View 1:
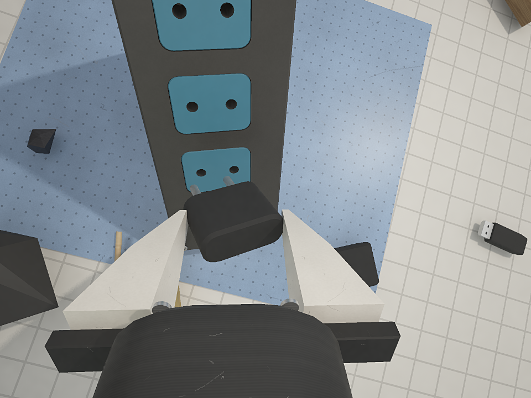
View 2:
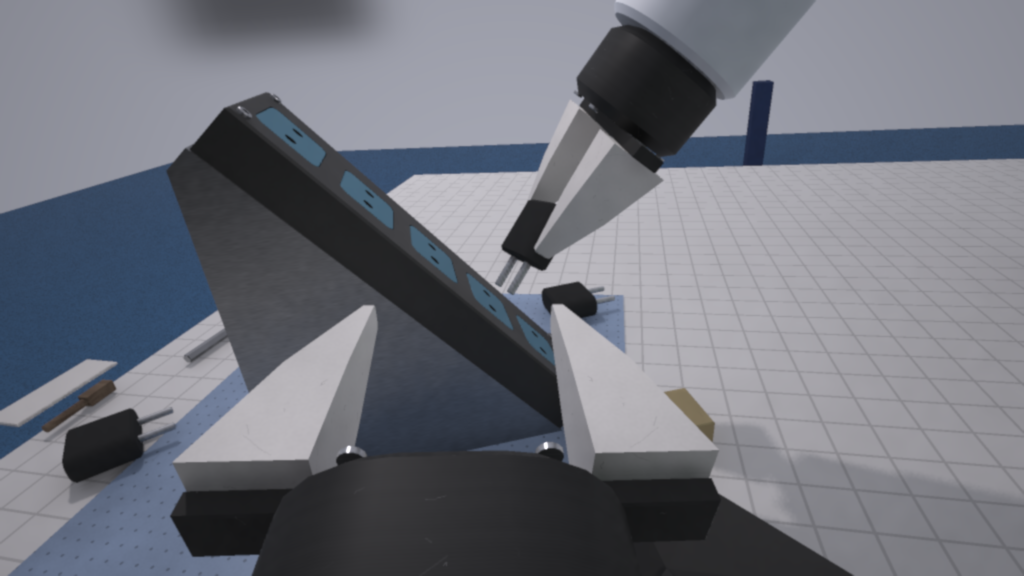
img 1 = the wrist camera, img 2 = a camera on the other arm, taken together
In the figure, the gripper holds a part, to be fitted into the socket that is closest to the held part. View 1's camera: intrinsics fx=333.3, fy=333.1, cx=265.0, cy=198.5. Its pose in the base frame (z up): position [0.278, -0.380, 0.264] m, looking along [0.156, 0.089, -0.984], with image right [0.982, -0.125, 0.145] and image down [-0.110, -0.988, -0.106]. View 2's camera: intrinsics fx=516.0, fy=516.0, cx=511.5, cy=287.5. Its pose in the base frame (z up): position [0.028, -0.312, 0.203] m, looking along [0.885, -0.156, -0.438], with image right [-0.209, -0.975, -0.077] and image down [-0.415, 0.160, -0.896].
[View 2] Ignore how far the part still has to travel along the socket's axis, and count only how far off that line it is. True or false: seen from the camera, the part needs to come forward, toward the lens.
False
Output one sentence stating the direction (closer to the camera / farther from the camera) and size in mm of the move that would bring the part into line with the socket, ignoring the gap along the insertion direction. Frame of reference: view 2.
Move it 5 mm farther from the camera.
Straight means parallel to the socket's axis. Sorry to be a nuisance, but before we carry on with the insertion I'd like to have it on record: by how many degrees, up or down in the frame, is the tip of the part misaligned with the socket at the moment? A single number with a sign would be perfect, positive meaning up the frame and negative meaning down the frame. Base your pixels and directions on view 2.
-15°
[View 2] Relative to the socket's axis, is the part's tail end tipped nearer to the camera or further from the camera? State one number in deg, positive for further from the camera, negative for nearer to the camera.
9
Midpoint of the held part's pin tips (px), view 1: (210, 183)
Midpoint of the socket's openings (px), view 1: (217, 171)
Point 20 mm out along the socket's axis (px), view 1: (221, 195)
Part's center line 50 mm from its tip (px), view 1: (244, 238)
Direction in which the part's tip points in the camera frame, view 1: [-0.43, -0.52, 0.74]
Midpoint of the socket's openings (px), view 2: (489, 300)
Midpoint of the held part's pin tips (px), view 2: (503, 289)
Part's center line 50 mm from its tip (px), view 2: (550, 210)
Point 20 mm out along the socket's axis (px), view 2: (515, 275)
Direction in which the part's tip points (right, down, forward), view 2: [-0.51, 0.86, 0.00]
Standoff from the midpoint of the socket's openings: 11 mm
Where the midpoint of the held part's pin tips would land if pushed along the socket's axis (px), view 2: (489, 303)
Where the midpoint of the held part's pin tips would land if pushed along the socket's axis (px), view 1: (208, 170)
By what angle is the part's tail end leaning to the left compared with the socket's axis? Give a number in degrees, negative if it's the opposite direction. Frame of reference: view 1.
-14
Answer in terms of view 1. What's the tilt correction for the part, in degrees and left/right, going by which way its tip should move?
14° right
